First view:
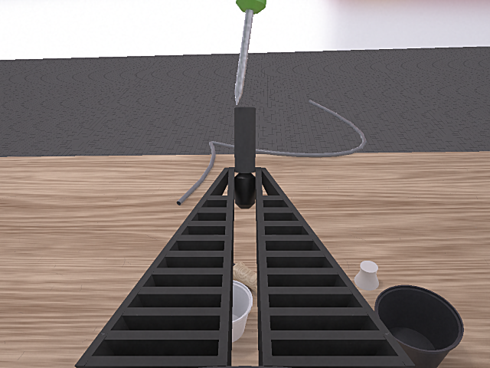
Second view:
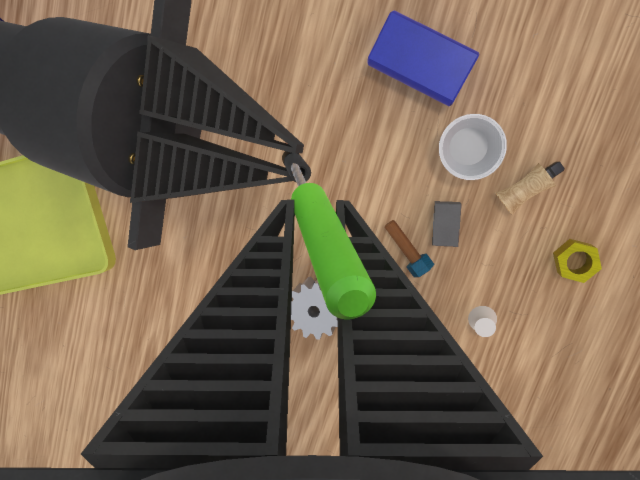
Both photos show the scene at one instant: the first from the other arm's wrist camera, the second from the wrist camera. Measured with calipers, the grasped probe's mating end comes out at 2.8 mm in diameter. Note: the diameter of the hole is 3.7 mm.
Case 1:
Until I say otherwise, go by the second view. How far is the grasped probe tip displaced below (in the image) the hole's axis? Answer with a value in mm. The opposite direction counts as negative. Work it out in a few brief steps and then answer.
Leading end at (293, 163), hole at (300, 173)
Gap along the axis ≈ 0.6 mm
Pushed straight in, it lands at (293, 163)
Its miss has a component of 9.8 px up in the image
Scale that way ≈ 2.84 px/mm
Offset = 9.8 / 2.84 = 3.5 mm
=> -3.5

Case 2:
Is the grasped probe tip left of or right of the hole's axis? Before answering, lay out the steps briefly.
Leading end at (293, 163), hole at (300, 173)
Gap along the axis ≈ 0.6 mm
Pushed straight in, it lands at (293, 163)
Its miss has a component of 7.6 px left
Scale that way ≈ 2.84 px/mm
Offset = 7.6 / 2.84 = 2.7 mm
=> left

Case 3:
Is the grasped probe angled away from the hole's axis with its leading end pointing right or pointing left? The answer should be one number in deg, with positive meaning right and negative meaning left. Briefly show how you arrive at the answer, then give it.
Leading end at (293, 163)
50 mm back along its center line: (318, 223)
If it were straight, that would be at (313, 195)
The difference has a component of 5.3 px right
At about 3.85 px/mm, that's 5.3 / 3.85 = 1.4 mm
Its rear end leans asin(1.4 / 50) = 2° that way, so its leading end points left
=> -2

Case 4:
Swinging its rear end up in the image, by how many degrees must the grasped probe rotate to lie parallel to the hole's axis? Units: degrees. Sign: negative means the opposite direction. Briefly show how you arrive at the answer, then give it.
Leading end at (293, 163)
50 mm back along its center line: (318, 223)
If it were straight, that would be at (313, 195)
The difference has a component of 28.5 px down in the image
At about 3.77 px/mm, that's 28.5 / 3.77 = 7.6 mm
Its rear end leans asin(7.6 / 50) = 9° that way, so its leading end points up in the image
=> 9
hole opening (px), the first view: (244, 107)
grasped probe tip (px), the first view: (236, 105)
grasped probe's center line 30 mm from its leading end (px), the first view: (249, 14)
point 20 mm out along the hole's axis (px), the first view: (244, 47)
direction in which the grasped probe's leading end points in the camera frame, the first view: [-0.14, 0.98, 0.11]
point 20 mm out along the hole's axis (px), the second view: (308, 184)
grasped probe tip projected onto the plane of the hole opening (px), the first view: (236, 106)
